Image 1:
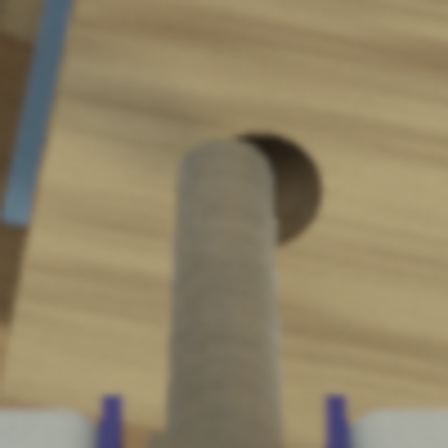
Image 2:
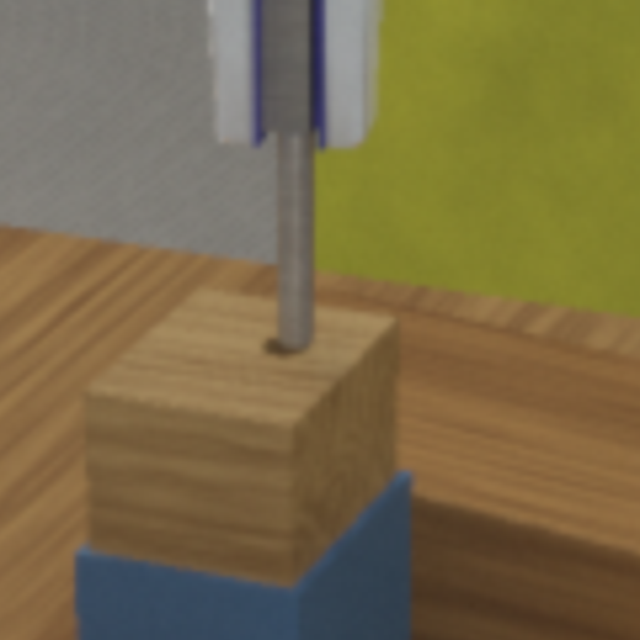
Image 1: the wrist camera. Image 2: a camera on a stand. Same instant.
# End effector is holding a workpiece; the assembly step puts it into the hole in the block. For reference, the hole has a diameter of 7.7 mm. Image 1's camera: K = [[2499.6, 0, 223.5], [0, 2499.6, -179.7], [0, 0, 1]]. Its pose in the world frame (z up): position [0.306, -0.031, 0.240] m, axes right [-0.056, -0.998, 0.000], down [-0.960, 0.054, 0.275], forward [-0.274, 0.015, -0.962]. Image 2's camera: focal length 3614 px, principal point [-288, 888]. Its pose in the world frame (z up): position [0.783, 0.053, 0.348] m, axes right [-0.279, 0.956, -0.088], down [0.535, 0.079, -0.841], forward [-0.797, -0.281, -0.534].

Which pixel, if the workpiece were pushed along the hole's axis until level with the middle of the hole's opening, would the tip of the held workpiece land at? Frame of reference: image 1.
[224, 169]
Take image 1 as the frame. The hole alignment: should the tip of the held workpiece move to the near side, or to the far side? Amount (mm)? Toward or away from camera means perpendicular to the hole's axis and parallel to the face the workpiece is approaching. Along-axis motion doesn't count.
far side, 1.4 mm
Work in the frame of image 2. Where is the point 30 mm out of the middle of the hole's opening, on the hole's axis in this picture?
[283, 172]
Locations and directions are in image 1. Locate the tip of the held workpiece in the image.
[224, 179]
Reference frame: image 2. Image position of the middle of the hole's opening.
[284, 346]
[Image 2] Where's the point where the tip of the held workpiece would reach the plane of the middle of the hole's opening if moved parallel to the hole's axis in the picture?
[295, 350]
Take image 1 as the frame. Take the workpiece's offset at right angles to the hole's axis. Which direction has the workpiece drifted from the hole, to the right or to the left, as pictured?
It has drifted to the left.
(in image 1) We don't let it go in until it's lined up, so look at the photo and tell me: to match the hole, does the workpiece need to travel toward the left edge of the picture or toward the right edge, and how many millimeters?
Toward the right edge, 2.1 mm
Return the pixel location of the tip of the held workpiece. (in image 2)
[295, 342]
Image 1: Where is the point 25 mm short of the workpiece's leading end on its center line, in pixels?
[224, 386]
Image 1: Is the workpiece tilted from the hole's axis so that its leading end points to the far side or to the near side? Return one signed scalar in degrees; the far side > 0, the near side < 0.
0
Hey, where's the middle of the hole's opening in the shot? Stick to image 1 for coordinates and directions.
[259, 191]
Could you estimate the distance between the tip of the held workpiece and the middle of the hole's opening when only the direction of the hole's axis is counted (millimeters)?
1.4 mm
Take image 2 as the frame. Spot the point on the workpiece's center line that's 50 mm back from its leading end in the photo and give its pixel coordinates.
[295, 45]
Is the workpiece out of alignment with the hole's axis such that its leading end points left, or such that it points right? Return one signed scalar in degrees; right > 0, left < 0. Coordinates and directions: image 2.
0
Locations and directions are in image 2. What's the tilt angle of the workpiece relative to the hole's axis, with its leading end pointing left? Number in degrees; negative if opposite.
0
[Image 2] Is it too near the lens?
Yes
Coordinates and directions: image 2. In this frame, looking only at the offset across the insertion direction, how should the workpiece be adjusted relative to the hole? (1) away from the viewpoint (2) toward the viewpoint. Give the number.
1
